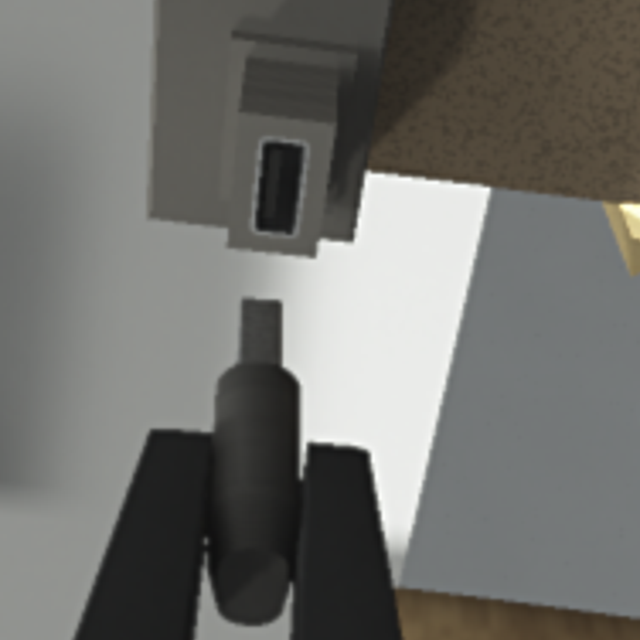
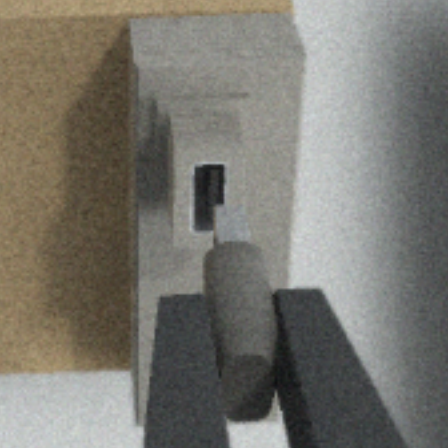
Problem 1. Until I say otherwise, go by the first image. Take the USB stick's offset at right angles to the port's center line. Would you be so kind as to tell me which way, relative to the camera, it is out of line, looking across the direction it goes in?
Away from the camera
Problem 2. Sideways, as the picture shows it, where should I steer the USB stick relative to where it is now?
Further right
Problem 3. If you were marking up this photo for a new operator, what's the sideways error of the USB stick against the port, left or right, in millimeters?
Left, 0.8 mm
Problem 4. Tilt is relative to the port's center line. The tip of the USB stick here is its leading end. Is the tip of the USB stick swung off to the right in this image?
No.
